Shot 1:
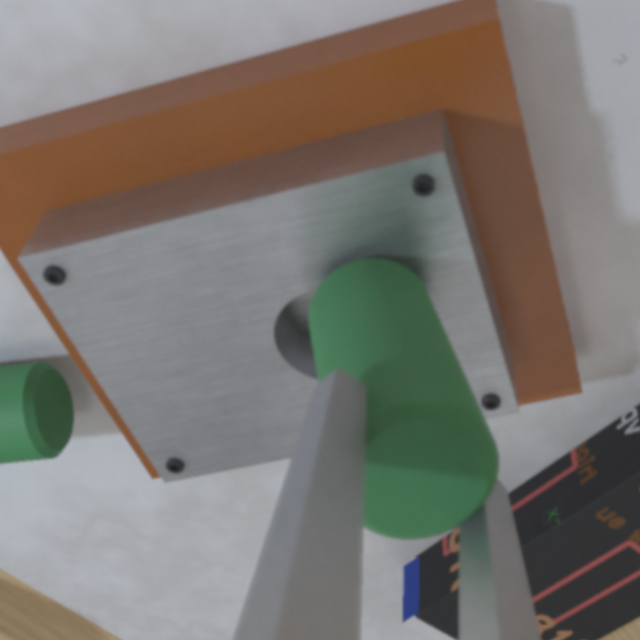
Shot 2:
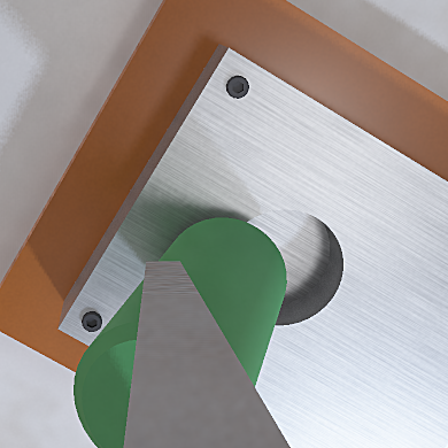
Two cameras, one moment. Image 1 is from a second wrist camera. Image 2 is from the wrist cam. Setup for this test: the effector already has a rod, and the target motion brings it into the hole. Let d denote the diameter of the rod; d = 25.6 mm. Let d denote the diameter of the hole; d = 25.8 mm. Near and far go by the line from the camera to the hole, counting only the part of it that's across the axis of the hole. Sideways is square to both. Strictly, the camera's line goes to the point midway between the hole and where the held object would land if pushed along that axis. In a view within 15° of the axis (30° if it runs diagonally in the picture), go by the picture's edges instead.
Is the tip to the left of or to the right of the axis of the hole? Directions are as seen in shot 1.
Right
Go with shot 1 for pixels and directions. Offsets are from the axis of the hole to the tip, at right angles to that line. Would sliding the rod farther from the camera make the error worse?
No
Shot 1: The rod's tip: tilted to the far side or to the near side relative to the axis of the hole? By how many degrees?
Far side, 13.4°
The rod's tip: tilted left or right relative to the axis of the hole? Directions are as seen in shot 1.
Left
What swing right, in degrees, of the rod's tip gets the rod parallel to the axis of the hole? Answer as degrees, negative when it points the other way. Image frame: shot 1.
8.4
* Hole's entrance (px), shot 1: (333, 337)
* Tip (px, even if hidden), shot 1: (369, 312)
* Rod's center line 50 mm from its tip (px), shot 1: (407, 436)
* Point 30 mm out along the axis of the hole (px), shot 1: (322, 432)
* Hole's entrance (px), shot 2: (282, 268)
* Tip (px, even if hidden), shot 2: (225, 274)
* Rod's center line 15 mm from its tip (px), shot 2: (212, 298)
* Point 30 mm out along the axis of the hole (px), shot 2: (311, 317)
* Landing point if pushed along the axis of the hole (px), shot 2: (224, 270)
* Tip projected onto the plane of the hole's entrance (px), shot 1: (370, 303)
